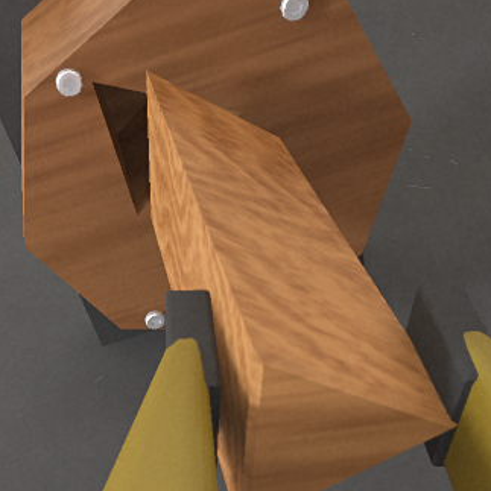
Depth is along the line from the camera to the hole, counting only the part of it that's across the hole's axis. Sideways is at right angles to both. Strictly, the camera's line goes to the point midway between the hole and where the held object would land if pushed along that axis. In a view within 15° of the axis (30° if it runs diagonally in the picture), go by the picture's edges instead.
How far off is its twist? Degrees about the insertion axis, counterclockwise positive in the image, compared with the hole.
-14
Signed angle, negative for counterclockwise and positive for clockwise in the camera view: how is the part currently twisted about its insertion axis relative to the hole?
14°
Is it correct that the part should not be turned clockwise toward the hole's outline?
Yes
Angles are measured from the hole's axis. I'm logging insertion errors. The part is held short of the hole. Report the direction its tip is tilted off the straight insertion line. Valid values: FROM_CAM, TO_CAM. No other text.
FROM_CAM
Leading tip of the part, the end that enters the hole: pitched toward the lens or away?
Away
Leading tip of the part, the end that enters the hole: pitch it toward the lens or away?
Toward the lens
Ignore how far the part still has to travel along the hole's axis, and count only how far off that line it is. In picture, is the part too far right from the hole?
Yes
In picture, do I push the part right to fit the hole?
No
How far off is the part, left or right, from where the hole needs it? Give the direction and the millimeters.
8.1 mm right
